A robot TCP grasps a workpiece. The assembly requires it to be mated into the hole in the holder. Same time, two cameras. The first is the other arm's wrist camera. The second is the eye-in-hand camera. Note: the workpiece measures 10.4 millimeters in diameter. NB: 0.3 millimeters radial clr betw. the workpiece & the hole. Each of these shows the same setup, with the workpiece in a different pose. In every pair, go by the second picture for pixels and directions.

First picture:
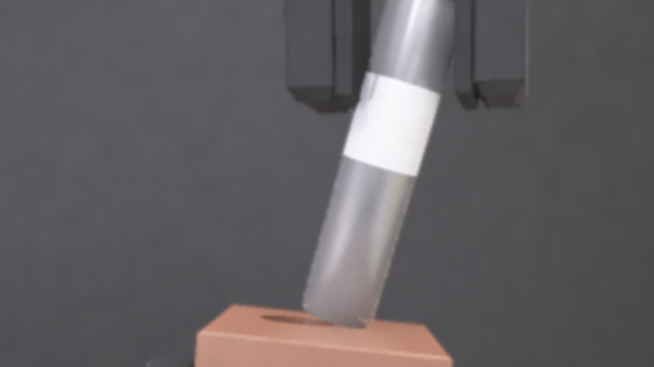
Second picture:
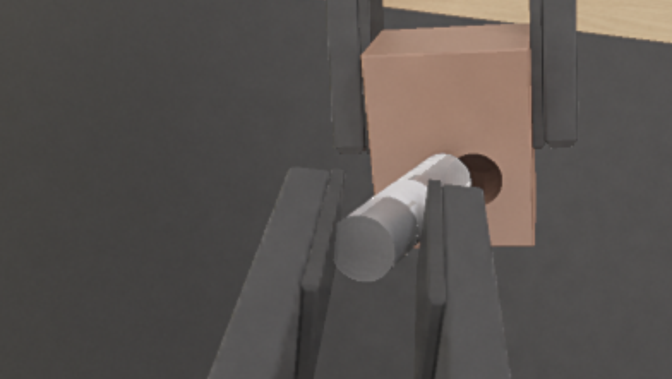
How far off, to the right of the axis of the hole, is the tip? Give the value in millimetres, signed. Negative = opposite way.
-5
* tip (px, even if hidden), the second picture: (445, 179)

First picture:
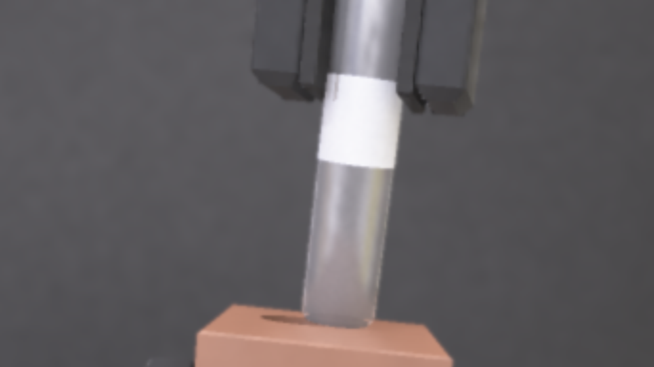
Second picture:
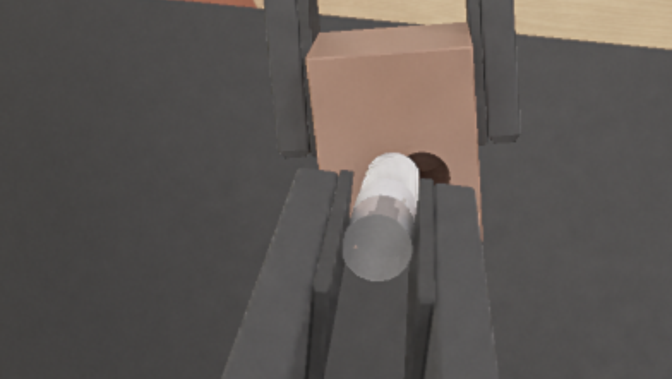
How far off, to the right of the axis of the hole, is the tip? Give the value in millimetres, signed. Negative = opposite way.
-6
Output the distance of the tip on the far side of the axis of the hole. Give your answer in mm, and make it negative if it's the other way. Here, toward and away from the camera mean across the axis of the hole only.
0
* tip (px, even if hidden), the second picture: (392, 178)

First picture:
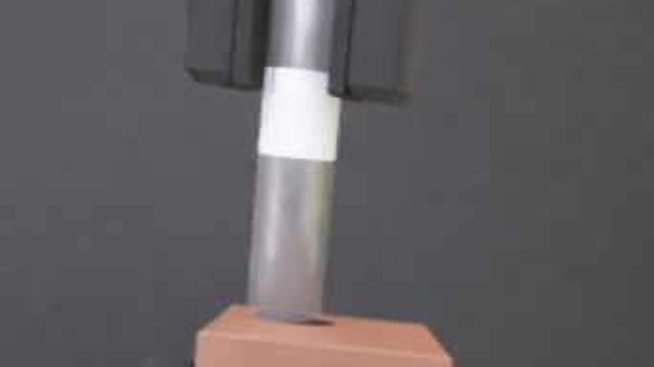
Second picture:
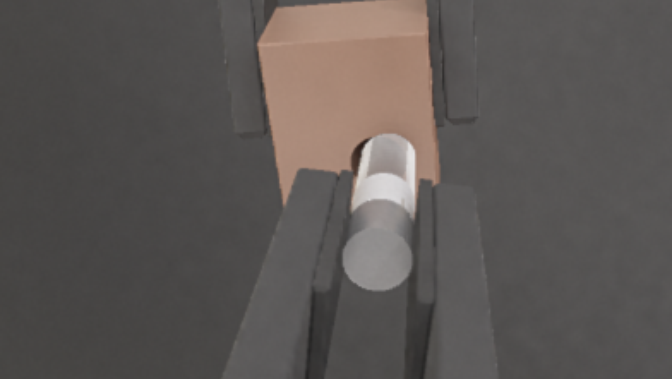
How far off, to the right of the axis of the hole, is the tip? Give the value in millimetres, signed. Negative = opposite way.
+2
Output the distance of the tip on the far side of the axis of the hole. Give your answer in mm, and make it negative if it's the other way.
-2
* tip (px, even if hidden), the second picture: (388, 157)

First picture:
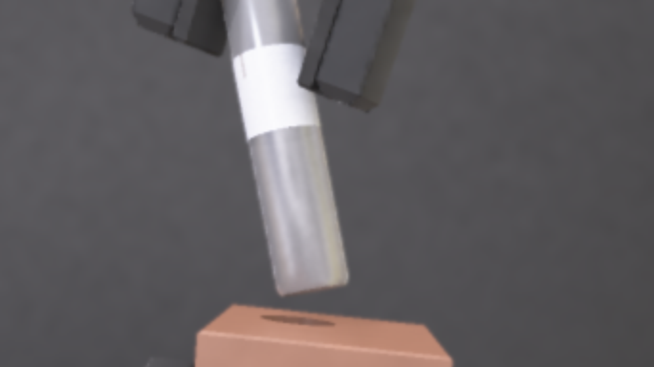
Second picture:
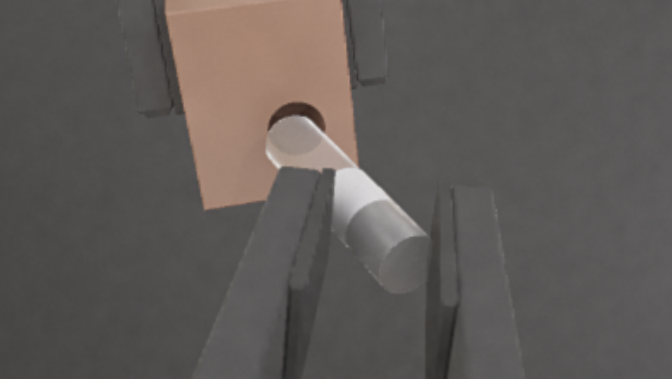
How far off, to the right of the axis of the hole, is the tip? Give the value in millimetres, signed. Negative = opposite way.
-2
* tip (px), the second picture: (289, 139)

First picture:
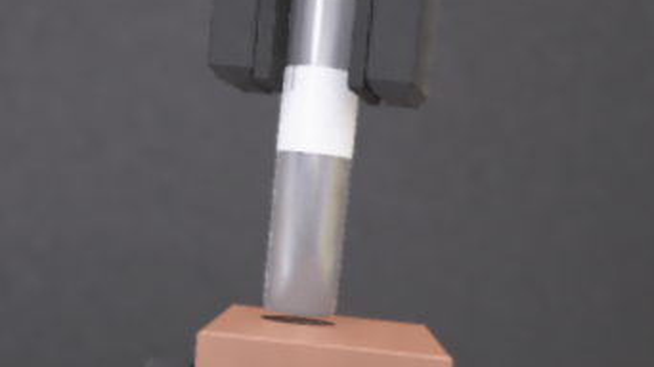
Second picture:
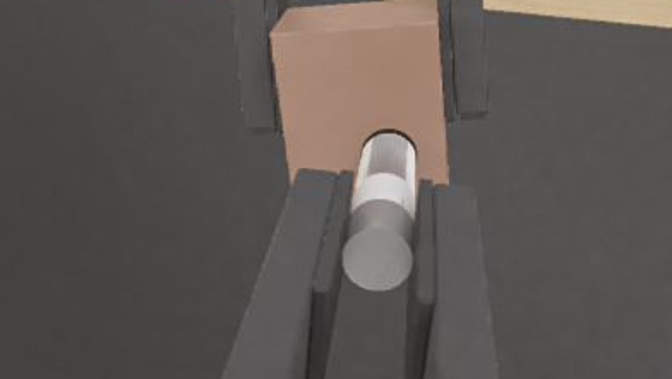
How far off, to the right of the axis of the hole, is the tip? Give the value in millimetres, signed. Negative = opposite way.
0
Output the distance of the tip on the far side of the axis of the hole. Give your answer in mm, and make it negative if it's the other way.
0
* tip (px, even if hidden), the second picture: (388, 157)

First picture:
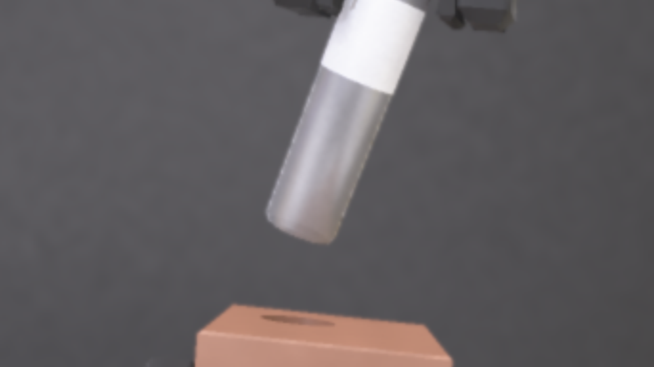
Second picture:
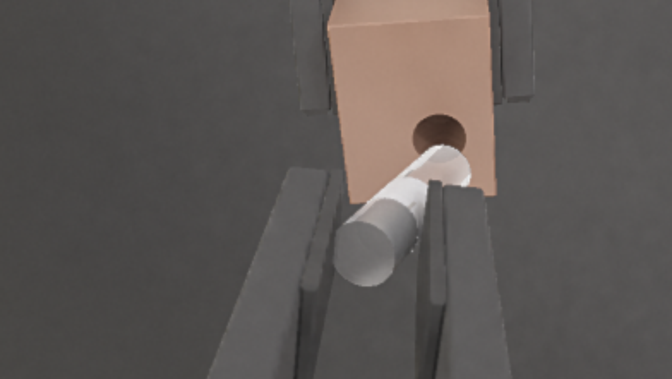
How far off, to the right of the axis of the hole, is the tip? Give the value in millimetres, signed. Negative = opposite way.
+1
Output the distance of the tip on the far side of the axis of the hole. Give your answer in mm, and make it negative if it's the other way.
+1
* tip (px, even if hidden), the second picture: (445, 170)
